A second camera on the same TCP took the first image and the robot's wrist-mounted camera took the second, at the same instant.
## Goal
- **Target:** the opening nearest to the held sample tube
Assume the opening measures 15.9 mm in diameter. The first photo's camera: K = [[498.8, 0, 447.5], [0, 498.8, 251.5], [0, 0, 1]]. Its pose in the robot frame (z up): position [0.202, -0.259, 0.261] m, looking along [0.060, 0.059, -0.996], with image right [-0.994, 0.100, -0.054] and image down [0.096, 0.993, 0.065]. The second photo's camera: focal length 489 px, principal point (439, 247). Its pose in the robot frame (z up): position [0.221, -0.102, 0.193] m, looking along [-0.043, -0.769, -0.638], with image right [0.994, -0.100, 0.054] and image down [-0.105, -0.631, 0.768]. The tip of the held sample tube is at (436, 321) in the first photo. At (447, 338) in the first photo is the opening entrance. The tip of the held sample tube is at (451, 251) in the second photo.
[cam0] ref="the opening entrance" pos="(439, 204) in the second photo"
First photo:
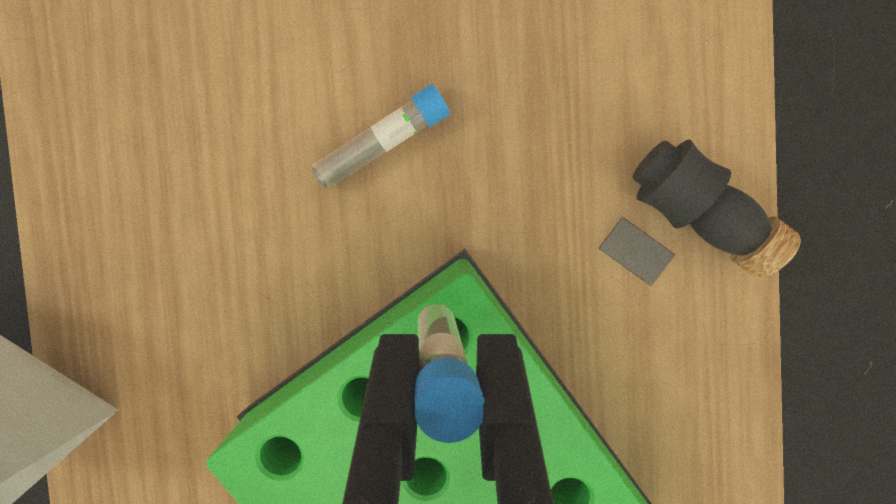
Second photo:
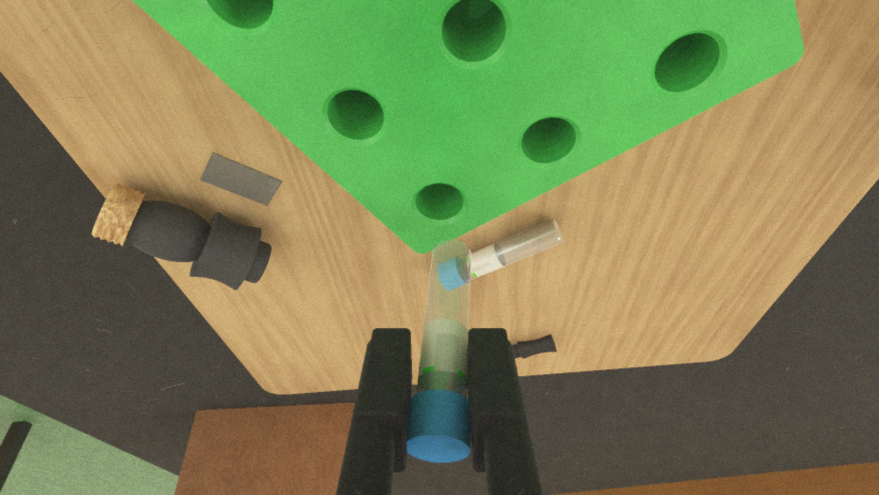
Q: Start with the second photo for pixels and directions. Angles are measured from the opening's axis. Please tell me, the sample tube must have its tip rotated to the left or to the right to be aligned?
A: To the left.
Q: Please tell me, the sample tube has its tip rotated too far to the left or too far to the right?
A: Too far to the right.
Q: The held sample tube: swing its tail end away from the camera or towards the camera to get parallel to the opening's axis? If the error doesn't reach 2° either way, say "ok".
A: ok
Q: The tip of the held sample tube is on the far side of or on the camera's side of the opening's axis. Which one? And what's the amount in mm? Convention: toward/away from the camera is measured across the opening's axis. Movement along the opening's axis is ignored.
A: far side, 9.8 mm
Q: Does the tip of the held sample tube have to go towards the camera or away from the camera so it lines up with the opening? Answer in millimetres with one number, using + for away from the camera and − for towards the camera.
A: -9.8
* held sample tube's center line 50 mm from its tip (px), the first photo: (445, 382)
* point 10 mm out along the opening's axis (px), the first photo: (447, 346)
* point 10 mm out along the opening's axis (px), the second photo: (439, 226)
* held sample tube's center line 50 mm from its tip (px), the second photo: (441, 392)
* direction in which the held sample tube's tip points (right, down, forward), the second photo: [0.07, -0.70, 0.71]
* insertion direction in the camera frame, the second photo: [0.00, -0.72, 0.69]
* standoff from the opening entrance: 11.8 mm
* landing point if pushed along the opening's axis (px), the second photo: (451, 226)
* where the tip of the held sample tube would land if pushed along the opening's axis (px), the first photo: (436, 312)
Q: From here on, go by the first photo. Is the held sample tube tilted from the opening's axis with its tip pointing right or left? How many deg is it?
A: left, 4°
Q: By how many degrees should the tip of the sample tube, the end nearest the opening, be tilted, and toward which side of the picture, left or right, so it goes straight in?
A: 4° to the right
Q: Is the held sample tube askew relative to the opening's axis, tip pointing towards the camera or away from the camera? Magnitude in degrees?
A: towards, 1°
